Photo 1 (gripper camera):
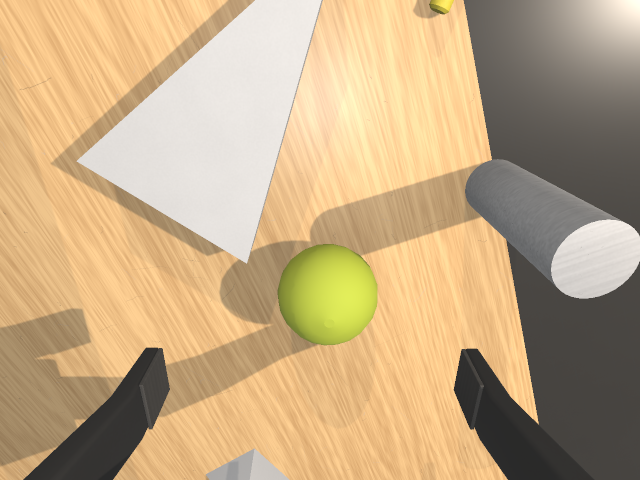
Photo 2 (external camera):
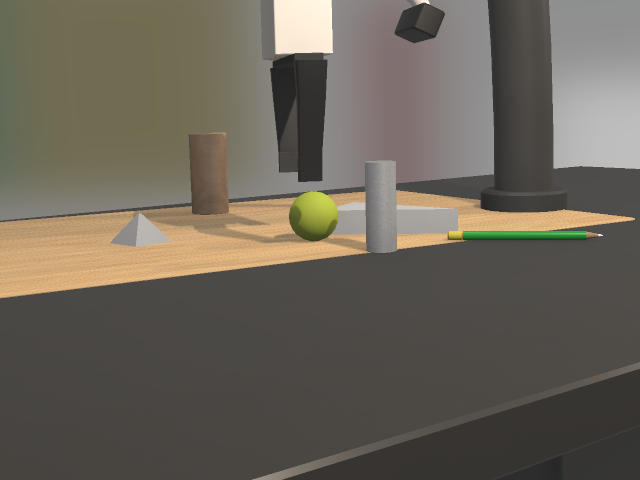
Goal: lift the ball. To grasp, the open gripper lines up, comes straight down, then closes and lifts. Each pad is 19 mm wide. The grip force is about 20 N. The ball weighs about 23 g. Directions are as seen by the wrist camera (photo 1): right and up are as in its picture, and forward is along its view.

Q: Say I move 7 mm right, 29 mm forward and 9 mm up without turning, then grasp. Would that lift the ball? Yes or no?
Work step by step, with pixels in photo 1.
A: Open fingertips: [207, 326] and [449, 327]
Their height above the table: 25 mm
Way in: clear.
The fingers overlap it by 16 mm from their tips.
Width at the pads: 39 mm
Once gripped, the pads press on it about 20° from head-on.
Weight: about 23 g
Center of mass: [327, 293], 12 mm horizontally from the middle of where it's gripped
The pads can hold that.
Answer: Yes

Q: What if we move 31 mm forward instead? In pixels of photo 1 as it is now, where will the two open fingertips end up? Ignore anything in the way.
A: [194, 345] and [432, 346]

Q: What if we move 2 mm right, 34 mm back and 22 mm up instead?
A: [124, 328] and [505, 330]

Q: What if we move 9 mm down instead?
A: [166, 393] and [457, 393]

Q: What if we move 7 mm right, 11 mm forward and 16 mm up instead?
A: [195, 317] and [465, 319]
